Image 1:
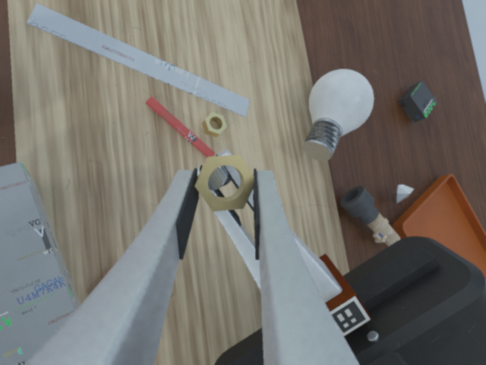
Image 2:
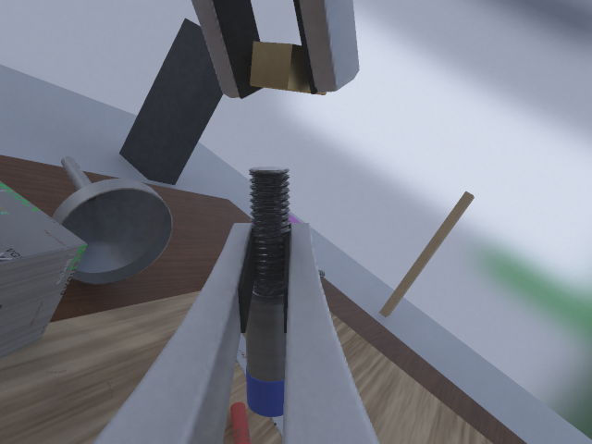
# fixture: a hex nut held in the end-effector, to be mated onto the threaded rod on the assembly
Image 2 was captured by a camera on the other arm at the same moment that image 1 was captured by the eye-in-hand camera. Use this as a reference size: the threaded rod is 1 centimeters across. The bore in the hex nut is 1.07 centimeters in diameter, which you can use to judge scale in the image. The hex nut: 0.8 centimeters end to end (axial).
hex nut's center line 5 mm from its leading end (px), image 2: [291, 66]
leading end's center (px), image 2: [288, 90]
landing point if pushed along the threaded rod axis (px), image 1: [226, 176]
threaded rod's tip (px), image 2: [269, 168]
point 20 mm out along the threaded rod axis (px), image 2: [268, 79]
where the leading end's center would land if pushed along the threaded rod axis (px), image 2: [288, 169]
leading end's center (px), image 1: [223, 180]
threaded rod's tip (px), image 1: [212, 177]

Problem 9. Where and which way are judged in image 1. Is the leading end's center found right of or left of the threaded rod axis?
right
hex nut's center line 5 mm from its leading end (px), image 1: [225, 182]
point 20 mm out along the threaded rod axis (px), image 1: [205, 182]

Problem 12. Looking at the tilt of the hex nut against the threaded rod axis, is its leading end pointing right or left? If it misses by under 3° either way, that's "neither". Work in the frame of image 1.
left

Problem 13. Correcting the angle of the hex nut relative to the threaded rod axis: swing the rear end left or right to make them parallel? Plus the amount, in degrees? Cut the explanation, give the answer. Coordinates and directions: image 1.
9° left
